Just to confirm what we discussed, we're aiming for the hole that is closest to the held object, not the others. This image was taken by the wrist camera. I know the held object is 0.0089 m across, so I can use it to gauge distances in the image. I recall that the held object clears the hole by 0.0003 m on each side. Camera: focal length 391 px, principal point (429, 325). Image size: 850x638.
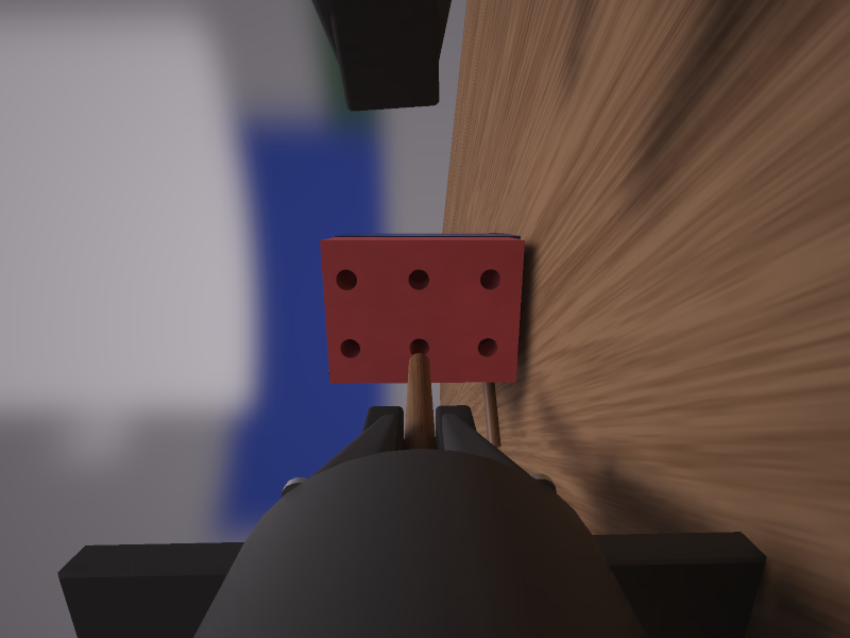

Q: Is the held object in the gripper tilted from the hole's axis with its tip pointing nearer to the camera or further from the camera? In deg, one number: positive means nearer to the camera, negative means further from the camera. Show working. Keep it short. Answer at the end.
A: If it were straight, the held object would be seen about 21° from end-on
It's seen about 21° from end-on
Its rear end leans 21 - 21 = 0°
=> 0
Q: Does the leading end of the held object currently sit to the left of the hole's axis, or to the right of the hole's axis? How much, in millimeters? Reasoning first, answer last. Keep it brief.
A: Tip at (419, 362), hole at (419, 348)
Gap along the axis ≈ 19.8 mm
Pushed straight in, it lands at (419, 348)
Its miss has a component of 0.0 px to the right
Scale that way ≈ 2.09 px/mm
Offset = 0.0 / 2.09 = 0.0 mm
=> 0.0 mm
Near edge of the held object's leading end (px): (419, 353)
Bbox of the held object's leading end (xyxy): [409, 353, 429, 372]
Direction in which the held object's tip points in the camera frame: [-0.03, -0.26, 0.96]
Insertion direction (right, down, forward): [-0.03, -0.26, 0.96]
